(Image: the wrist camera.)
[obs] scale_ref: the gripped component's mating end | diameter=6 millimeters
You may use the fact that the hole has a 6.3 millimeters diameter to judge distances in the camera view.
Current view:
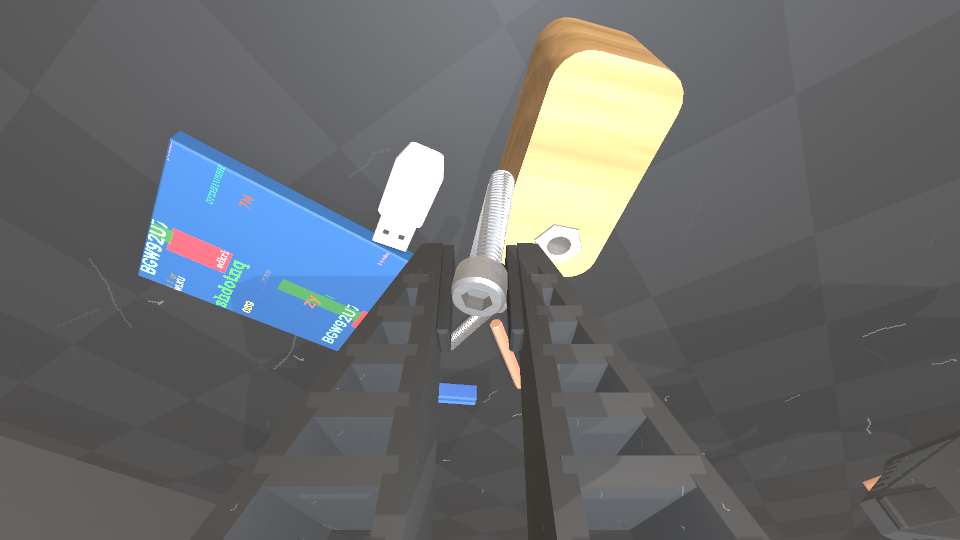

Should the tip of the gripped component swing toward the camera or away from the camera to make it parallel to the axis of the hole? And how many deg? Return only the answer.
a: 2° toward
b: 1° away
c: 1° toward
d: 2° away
a

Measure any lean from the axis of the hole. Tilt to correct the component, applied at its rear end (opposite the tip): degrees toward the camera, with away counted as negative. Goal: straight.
-2°

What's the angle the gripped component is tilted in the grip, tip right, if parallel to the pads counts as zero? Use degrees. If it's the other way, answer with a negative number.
9

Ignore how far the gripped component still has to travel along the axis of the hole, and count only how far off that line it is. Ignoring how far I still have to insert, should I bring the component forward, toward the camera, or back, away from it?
I should bring it back.

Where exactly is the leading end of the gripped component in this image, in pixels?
[502, 180]

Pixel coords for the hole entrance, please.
[558, 246]

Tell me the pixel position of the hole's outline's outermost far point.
[559, 254]

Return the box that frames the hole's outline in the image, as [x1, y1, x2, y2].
[546, 236, 570, 255]

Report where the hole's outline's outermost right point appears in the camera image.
[570, 244]

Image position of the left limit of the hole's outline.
[547, 248]

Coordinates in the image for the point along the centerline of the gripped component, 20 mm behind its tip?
[491, 232]

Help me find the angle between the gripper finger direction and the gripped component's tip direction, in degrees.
11°

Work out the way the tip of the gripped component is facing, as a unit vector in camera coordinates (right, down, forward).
[0.15, -0.67, 0.73]

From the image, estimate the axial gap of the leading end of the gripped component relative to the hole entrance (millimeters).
0.5 mm

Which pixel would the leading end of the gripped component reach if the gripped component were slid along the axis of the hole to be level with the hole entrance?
[502, 179]
